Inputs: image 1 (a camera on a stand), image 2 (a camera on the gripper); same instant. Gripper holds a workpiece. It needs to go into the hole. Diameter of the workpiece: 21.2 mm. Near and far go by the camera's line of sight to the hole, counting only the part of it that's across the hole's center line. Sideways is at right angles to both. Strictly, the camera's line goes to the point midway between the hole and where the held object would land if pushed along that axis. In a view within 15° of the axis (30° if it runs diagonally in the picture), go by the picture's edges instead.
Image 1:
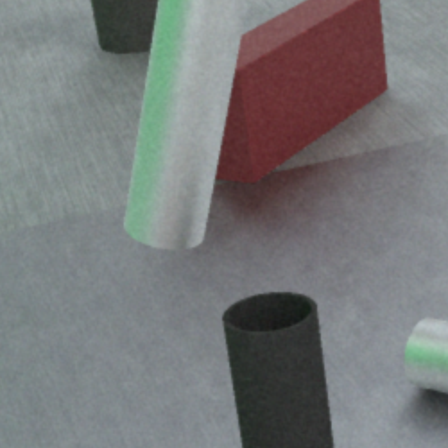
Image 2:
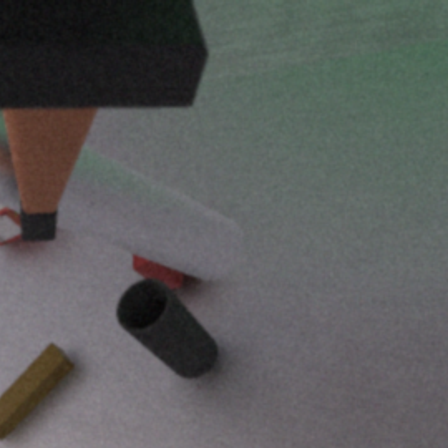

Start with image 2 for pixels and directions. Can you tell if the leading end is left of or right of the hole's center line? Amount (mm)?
right, 32.5 mm
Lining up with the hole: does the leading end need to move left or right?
left
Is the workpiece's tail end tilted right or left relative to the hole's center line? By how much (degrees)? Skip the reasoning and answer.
left, 18°
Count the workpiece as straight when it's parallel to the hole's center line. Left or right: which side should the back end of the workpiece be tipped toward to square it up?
Right
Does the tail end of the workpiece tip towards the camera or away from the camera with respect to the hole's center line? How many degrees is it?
towards, 1°
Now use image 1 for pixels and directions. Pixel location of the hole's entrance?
[269, 312]
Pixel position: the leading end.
[164, 230]
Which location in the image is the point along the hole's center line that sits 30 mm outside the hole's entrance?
[254, 203]
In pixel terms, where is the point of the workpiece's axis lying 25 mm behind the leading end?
[178, 144]
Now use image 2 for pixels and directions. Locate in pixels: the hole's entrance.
[142, 305]
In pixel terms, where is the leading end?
[215, 250]
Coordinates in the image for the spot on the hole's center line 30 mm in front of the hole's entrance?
[107, 270]
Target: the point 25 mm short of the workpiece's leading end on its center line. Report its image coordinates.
[172, 231]
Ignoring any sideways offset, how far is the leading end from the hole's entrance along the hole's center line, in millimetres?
15.8 mm
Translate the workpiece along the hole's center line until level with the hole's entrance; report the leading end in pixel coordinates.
[230, 271]
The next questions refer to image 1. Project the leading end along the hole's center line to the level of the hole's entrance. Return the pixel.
[173, 284]
